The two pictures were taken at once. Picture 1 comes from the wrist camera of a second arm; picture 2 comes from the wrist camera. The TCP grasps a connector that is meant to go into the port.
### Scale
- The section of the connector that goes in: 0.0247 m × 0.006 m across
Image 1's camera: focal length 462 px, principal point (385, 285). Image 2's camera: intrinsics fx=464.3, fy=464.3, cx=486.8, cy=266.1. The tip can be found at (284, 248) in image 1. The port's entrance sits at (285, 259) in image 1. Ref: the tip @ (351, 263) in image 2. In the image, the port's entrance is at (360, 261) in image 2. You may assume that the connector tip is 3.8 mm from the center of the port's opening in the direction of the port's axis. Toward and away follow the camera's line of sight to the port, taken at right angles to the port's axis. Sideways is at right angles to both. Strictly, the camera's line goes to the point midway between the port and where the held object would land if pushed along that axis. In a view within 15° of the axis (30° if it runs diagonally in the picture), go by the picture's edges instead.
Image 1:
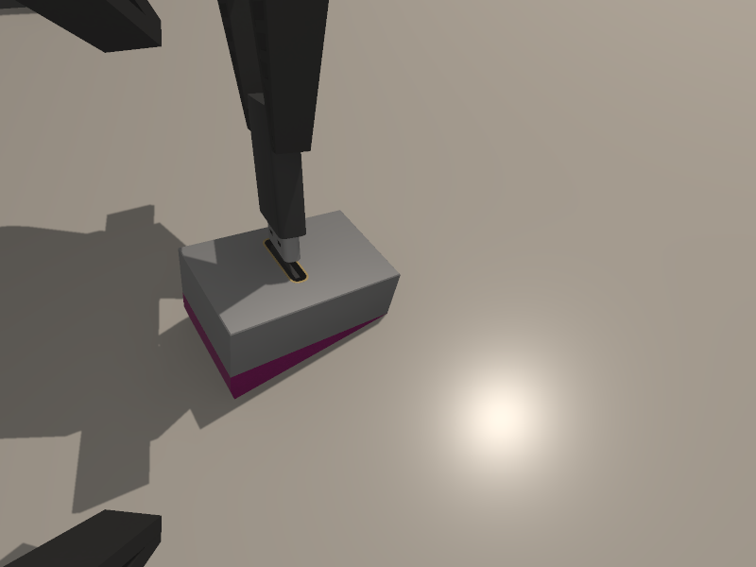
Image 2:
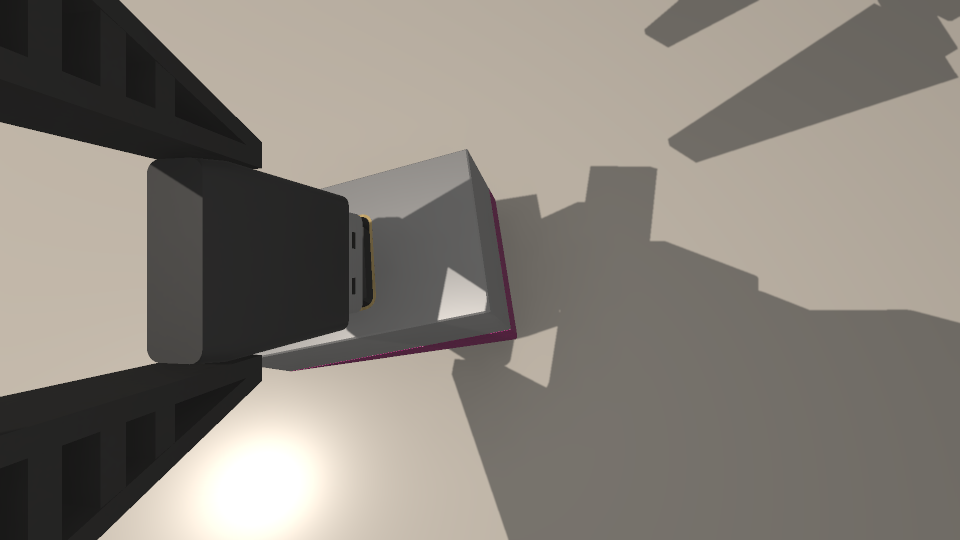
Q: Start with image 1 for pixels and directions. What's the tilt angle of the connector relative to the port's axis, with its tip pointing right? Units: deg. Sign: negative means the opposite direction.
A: 10
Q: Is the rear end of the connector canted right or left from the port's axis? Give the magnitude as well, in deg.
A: Left, 10°
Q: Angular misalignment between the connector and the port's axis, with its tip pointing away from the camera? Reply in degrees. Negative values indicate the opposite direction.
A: -15
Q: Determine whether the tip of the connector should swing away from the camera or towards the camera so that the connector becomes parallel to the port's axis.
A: Away
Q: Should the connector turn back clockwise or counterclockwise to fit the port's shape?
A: counterclockwise
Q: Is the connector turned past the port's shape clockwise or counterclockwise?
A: clockwise
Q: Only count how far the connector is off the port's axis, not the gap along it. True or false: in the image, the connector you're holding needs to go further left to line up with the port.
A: False
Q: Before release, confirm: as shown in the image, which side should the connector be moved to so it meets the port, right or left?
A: Right
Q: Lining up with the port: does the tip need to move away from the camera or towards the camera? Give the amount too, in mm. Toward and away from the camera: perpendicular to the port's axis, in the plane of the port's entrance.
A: Towards, 1.7 mm
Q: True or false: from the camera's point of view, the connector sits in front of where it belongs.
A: False
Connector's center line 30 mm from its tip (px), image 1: (276, 168)
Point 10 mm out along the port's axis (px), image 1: (287, 238)
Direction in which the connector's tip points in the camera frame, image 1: [-0.03, 0.86, 0.50]
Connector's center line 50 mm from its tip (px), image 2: (185, 261)
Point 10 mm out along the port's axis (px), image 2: (339, 248)
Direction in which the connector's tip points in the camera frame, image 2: [0.19, 0.00, 0.98]
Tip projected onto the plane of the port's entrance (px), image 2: (359, 268)
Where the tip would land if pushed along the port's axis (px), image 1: (283, 256)
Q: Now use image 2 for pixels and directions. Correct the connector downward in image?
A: No
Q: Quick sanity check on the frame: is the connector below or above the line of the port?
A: Below
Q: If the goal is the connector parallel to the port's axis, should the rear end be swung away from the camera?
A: Yes
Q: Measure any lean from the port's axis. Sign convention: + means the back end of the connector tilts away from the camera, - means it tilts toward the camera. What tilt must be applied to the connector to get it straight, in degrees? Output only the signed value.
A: +12
